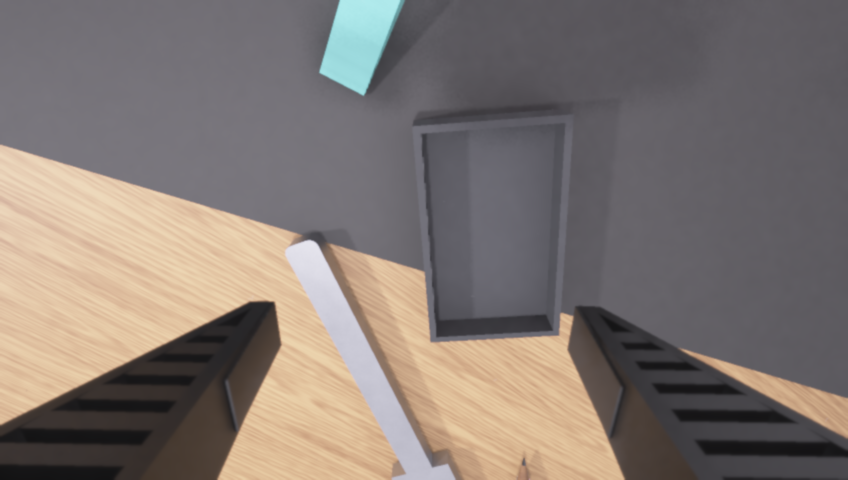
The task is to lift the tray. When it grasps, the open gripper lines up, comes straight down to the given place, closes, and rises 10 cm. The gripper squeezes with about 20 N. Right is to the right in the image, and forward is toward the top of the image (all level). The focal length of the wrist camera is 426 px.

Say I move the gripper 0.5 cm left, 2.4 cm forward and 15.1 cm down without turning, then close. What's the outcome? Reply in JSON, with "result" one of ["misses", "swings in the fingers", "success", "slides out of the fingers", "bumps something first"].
{"result": "bumps something first"}

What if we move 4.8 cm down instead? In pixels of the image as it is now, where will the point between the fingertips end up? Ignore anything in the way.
(425, 241)

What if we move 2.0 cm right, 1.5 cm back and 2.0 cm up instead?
(520, 440)

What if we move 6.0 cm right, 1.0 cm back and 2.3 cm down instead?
(625, 310)

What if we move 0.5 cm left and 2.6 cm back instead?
(404, 406)

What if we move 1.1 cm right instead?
(470, 326)

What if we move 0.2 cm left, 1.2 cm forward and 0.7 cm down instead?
(416, 267)

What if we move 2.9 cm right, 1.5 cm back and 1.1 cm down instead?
(529, 346)

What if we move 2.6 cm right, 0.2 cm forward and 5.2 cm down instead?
(499, 234)
